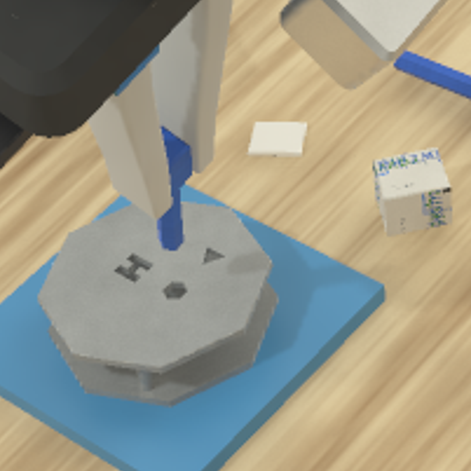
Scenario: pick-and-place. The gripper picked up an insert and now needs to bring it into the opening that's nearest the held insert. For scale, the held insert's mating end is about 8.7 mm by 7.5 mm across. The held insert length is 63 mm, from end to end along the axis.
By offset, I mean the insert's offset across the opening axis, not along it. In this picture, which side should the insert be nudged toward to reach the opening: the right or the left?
It should be nudged toward the left.
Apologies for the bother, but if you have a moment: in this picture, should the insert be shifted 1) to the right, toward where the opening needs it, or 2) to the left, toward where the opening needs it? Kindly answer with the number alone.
2
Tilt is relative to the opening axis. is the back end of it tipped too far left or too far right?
right
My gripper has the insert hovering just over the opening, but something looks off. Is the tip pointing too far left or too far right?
Too far left.
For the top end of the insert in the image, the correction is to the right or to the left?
left
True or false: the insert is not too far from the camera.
True
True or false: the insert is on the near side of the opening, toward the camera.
True
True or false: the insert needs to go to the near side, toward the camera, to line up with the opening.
False
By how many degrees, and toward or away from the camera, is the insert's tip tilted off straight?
20 degrees, away from the camera.
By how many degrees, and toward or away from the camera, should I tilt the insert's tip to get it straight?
20 degrees, toward the camera.
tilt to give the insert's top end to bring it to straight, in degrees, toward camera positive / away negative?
-20°
